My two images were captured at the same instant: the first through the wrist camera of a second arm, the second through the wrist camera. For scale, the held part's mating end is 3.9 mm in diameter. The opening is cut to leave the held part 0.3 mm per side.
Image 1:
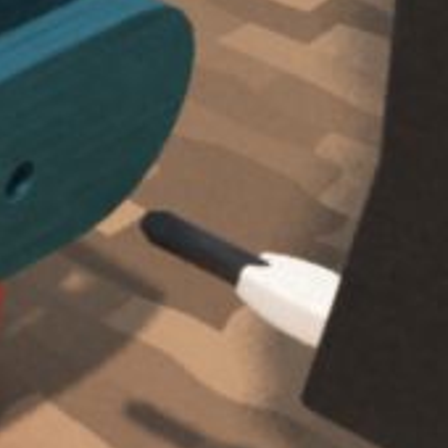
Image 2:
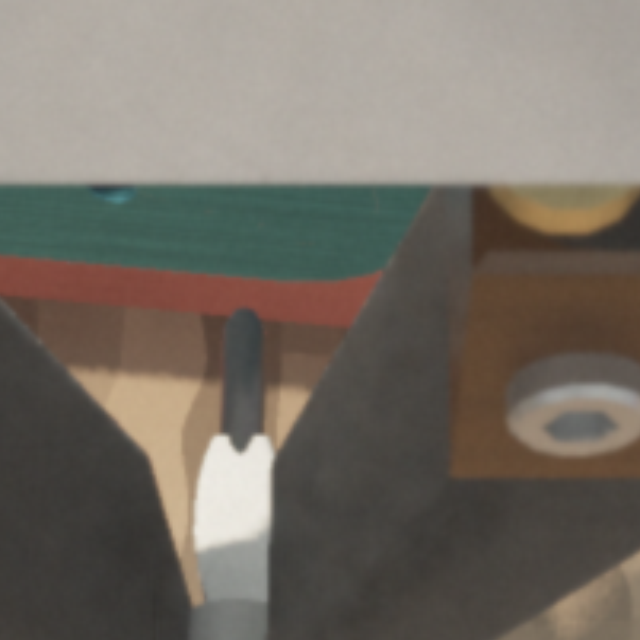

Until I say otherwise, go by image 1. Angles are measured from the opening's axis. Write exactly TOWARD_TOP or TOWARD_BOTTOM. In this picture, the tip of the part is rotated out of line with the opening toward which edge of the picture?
TOWARD_BOTTOM

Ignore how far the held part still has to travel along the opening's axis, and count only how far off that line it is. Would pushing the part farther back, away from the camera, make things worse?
Yes

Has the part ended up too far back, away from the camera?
Yes

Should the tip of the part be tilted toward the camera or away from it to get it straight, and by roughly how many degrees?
Away from the camera, 4.7°

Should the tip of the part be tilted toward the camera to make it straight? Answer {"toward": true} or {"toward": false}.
{"toward": false}
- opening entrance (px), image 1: [21, 181]
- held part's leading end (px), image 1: [145, 220]
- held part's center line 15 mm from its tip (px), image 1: [269, 282]
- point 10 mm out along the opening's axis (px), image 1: [96, 227]
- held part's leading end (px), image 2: [244, 313]
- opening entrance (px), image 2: [109, 185]
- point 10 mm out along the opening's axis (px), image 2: [92, 286]
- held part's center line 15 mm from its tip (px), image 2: [241, 468]
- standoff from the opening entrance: 8 mm
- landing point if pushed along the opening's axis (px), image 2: [255, 235]
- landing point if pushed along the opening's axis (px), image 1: [86, 185]

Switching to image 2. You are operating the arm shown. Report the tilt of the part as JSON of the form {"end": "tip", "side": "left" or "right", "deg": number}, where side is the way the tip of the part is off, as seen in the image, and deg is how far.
{"end": "tip", "side": "left", "deg": 5.8}

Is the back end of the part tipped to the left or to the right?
right

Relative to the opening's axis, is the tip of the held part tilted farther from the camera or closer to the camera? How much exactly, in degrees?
1.1 deg farther

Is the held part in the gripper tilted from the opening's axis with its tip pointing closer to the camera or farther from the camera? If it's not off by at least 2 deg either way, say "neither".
neither
